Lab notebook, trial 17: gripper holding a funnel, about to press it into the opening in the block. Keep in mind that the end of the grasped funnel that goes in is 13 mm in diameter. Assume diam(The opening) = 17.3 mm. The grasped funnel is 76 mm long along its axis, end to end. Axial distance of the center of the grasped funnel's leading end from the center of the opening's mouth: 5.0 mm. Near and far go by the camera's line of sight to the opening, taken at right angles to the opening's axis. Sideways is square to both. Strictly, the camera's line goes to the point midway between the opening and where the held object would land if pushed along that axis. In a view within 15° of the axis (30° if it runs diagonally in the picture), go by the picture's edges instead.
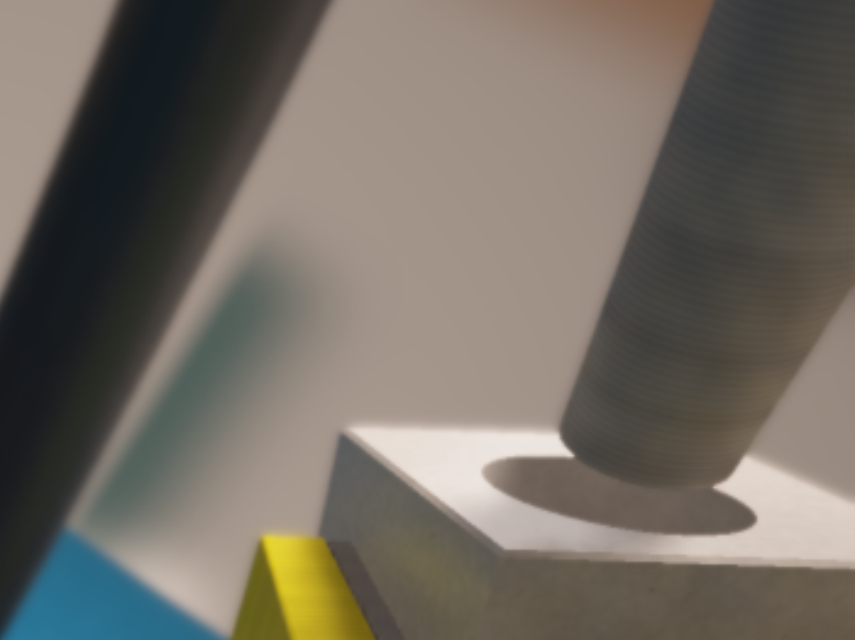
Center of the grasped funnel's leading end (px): (645, 444)
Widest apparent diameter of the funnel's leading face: 182 px
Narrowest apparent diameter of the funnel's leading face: 79 px
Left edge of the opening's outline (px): (482, 467)
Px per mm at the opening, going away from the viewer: 3.8
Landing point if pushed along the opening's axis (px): (620, 514)
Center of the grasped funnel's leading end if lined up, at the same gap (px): (635, 424)

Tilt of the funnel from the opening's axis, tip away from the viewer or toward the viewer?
Away

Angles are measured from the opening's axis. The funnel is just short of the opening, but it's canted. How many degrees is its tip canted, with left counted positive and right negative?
+6°

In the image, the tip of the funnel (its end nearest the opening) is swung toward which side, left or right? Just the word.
left

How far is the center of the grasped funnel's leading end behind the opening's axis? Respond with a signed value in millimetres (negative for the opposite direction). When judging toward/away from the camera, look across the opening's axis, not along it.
-5

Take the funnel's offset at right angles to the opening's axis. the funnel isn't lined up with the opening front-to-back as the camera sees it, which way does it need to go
back, away from the camera
